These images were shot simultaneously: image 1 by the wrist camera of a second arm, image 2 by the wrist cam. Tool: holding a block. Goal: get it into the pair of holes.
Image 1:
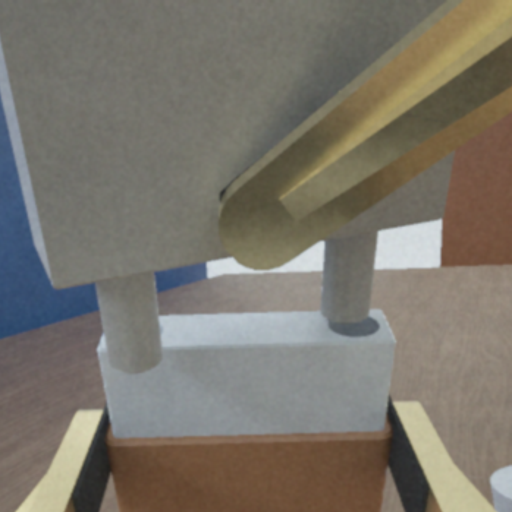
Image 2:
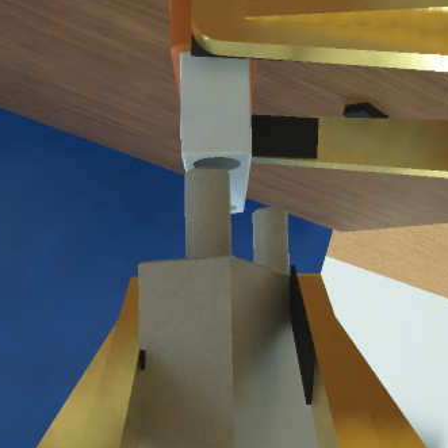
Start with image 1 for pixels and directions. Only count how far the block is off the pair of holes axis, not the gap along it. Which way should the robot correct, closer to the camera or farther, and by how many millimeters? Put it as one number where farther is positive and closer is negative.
+4.7 mm

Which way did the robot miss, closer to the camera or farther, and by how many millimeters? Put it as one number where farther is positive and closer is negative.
-4.7 mm

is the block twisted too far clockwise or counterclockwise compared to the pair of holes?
counterclockwise

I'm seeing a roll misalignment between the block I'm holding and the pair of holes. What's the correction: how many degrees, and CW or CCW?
22° CW

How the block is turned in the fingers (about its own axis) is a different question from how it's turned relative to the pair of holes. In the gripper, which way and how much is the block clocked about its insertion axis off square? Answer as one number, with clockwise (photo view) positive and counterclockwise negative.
-22°

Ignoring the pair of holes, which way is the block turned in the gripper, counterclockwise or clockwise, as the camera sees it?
It's turned counterclockwise in the gripper.
